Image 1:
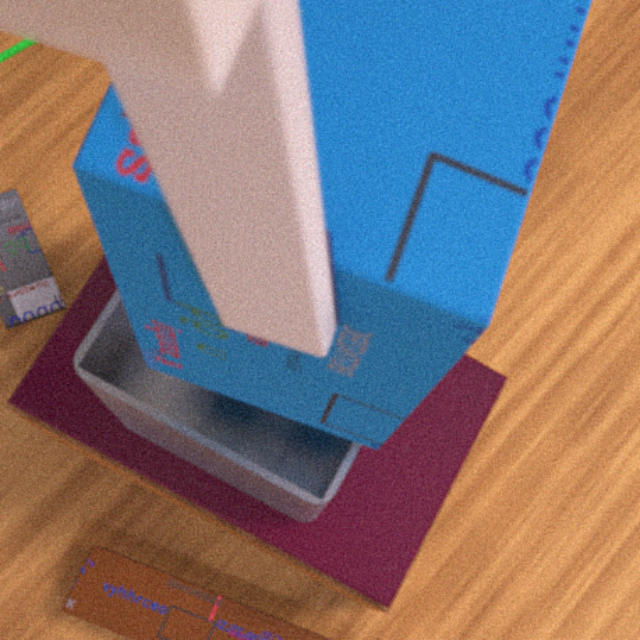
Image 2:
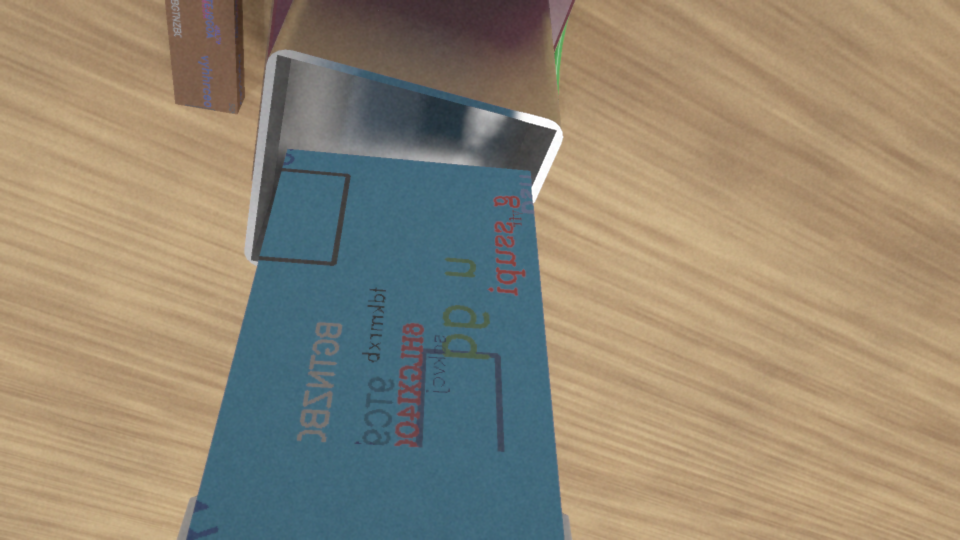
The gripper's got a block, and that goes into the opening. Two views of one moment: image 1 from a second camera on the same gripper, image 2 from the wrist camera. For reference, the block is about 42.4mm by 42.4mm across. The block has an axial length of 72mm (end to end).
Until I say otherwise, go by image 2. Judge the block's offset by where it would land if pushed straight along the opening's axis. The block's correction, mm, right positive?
-4 mm
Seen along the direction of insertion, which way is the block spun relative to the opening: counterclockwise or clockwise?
It's spun counterclockwise.
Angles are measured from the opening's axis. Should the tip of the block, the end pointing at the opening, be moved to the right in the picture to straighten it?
Yes
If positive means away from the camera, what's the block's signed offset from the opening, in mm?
+5 mm
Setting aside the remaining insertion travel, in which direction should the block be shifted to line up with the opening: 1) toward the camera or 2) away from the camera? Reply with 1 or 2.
1
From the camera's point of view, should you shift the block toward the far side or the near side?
The near side
